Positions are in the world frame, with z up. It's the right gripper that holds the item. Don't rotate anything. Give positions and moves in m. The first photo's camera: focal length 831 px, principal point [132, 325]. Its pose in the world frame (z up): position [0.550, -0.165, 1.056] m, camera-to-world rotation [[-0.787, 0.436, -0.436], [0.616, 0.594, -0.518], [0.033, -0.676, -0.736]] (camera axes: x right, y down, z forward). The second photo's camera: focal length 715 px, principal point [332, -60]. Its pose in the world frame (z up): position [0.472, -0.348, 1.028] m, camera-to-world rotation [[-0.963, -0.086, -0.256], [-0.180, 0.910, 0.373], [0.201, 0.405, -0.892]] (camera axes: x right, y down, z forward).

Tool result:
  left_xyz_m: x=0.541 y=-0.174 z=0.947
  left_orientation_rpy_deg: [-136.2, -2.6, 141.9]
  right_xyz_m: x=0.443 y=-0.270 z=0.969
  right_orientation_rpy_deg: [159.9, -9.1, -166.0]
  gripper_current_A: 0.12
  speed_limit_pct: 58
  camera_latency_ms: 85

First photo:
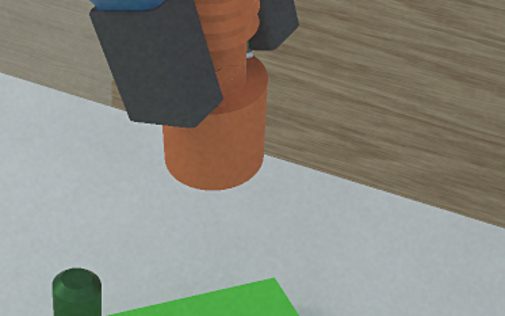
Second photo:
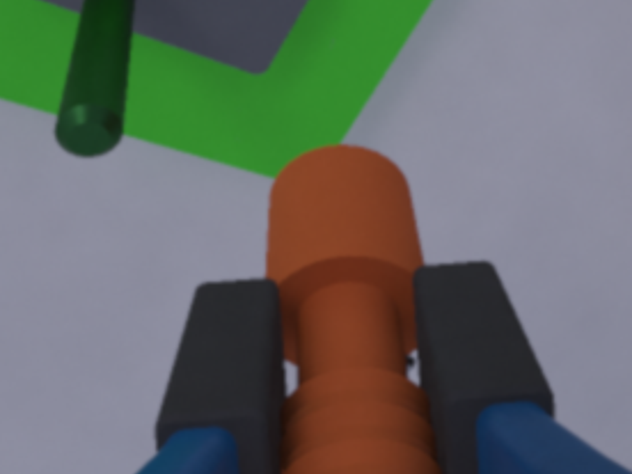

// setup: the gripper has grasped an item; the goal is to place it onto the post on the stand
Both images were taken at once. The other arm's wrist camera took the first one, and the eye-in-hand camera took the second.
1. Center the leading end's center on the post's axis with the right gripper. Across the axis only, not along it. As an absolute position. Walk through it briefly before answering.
Now at x=0.443 y=-0.270 z=0.969
Move by x=0.038 y=0.001 z=0.000
x: 0.443 + 0.038 = 0.481
y: -0.270 + 0.001 = -0.269
z: 0.969 + 0.000 = 0.969
Final answer: x=0.481 y=-0.269 z=0.969
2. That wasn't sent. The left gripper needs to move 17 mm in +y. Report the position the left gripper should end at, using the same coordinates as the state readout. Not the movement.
x=0.541 y=-0.157 z=0.947
